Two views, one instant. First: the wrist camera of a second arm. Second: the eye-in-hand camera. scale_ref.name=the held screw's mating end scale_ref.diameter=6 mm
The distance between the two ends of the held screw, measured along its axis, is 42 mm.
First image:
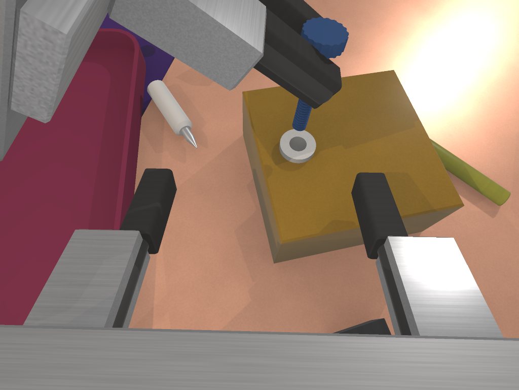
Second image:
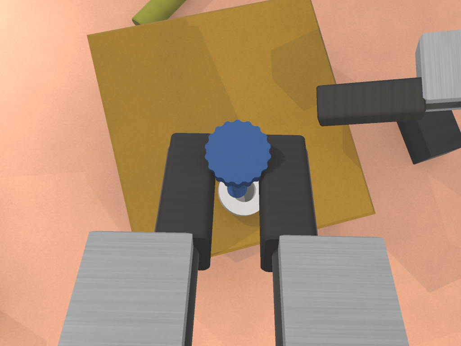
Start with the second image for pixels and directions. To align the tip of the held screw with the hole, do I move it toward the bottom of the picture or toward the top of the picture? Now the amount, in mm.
Up, 0.8 mm
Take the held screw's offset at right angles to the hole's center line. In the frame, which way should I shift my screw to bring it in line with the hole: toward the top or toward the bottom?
top
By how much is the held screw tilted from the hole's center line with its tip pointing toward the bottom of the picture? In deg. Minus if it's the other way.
3
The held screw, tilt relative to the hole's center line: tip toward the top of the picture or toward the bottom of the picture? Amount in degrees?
Down, 3 degrees
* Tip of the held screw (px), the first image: (299, 126)
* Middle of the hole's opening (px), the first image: (298, 143)
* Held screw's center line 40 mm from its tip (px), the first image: (324, 36)
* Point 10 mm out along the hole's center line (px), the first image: (301, 130)
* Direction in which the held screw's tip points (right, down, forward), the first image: [-0.09, 0.51, 0.86]
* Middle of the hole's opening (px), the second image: (244, 190)
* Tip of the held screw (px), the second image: (237, 188)
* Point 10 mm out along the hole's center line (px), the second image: (248, 185)
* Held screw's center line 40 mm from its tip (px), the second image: (237, 153)
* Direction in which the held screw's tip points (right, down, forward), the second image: [0.01, 0.22, 0.98]
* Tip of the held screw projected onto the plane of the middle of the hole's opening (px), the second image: (233, 192)
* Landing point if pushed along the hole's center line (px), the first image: (296, 137)
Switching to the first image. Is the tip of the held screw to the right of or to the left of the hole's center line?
Left
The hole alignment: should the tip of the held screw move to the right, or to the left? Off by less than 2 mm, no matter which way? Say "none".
none
